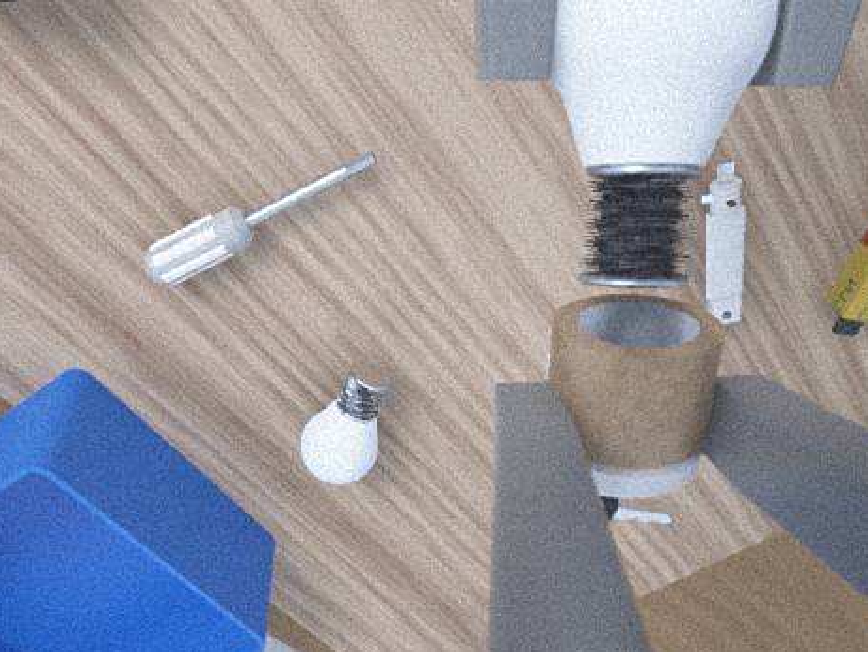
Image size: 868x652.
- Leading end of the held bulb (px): (631, 284)
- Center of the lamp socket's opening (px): (637, 323)
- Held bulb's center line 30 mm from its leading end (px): (651, 70)
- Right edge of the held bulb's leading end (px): (685, 285)
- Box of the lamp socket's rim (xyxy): [576, 301, 699, 347]
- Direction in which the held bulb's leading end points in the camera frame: [-0.01, 0.97, 0.26]
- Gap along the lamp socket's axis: 4.2 mm
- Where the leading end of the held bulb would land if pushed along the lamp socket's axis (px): (628, 310)

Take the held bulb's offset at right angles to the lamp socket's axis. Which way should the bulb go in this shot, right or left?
It should go right.

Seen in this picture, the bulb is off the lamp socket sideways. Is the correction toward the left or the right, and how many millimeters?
Toward the right, 1.6 mm

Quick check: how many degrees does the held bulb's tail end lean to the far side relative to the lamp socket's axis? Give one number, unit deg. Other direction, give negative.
16

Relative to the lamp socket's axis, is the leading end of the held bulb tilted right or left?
Right

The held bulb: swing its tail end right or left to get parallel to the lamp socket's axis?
Right

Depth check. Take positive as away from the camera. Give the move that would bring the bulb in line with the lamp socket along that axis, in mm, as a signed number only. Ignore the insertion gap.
-5.1
